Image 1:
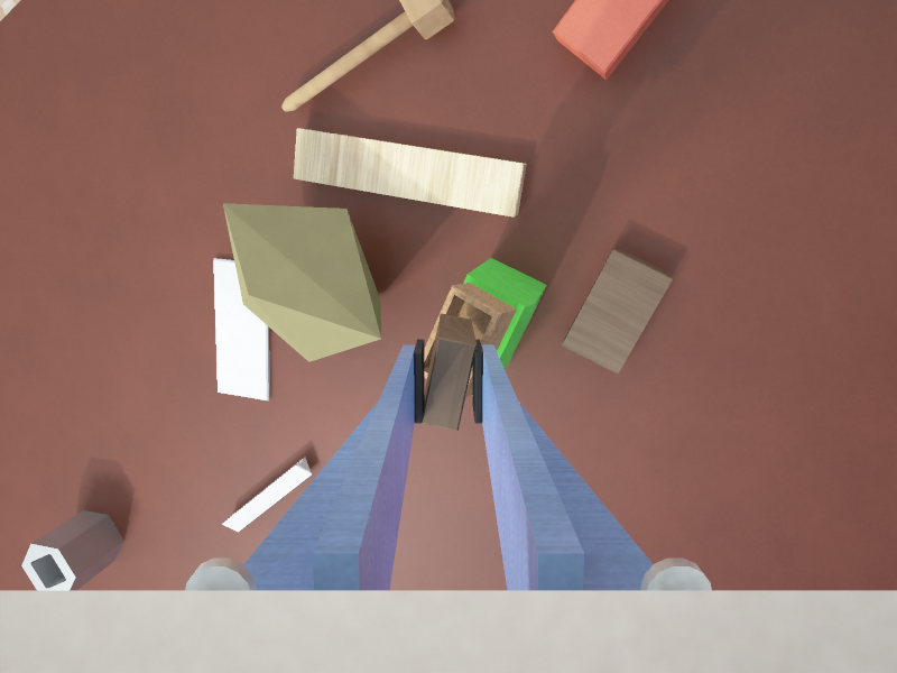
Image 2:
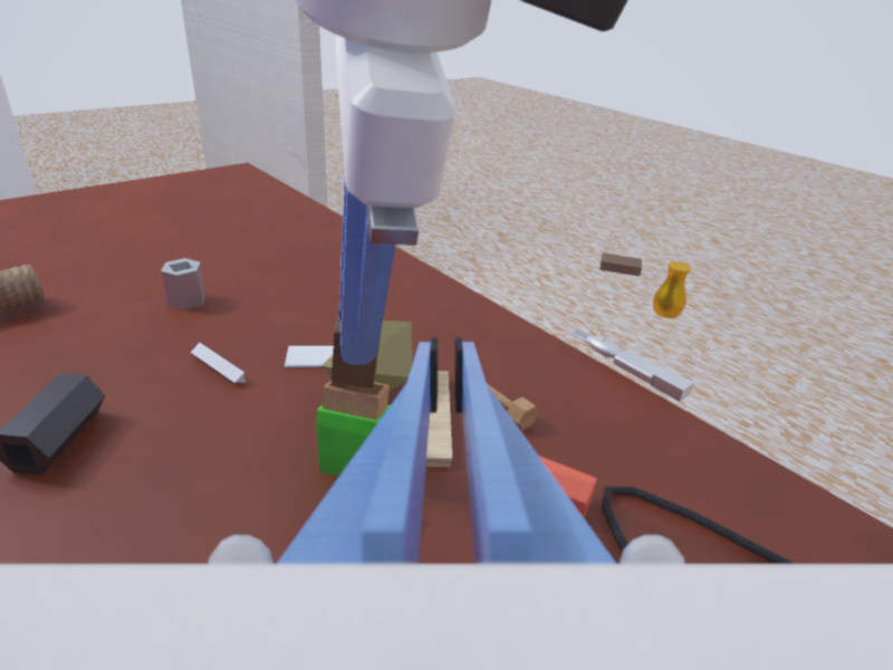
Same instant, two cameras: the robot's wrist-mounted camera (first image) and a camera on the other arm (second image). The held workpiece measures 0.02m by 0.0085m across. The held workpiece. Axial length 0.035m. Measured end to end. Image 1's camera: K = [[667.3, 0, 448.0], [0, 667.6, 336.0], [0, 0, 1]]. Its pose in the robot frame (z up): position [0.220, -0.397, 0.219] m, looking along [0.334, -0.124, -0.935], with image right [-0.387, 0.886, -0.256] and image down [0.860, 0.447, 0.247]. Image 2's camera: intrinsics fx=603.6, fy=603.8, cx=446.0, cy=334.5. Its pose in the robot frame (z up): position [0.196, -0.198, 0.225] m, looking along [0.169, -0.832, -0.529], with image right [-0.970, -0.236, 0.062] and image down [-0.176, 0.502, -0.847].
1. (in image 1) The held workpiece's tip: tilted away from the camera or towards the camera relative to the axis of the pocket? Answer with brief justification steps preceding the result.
Tip at (448, 351)
30 mm back along its center line: (448, 379)
If it were straight, that would be at (390, 372)
The difference has a component of 45.4 px towards the camera
At about 3.73 px/mm, that's 45.4 / 3.73 = 12.2 mm
Its rear end leans asin(12.2 / 30) = 24° that way, so its tip points away from the camera
So: away
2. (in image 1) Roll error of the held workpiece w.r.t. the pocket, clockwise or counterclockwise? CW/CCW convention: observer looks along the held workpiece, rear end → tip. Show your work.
Across its tip, its midline runs from (433, 348) to (463, 354)
Matched to the pocket, that would run from (434, 345) to (462, 358)
So it's rolled about 14° counterclockwise
So: counterclockwise
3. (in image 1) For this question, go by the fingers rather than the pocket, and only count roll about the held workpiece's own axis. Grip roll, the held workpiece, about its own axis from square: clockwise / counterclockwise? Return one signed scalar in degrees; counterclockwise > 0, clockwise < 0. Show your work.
Across its tip, its midline runs from (433, 348) to (463, 354)
Square in the fingers, that would run from (432, 351) to (464, 351)
So it's rolled about 12° clockwise
So: -12
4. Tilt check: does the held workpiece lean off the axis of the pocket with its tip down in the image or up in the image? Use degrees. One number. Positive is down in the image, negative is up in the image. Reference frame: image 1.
-11
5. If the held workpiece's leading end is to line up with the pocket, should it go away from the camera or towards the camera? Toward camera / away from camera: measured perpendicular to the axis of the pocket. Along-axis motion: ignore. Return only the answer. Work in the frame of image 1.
towards
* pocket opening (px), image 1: (455, 343)
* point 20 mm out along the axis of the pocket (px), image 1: (420, 355)
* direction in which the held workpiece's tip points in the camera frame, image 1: [0.00, -0.19, 0.98]
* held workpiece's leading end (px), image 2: (353, 379)
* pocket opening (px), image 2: (356, 385)
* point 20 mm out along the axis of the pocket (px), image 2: (359, 347)
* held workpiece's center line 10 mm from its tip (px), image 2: (354, 365)
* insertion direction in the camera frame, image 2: [-0.11, 0.94, 0.33]
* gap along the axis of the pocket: 3.1 mm
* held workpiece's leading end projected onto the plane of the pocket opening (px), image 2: (352, 385)
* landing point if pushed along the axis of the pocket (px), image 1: (453, 350)
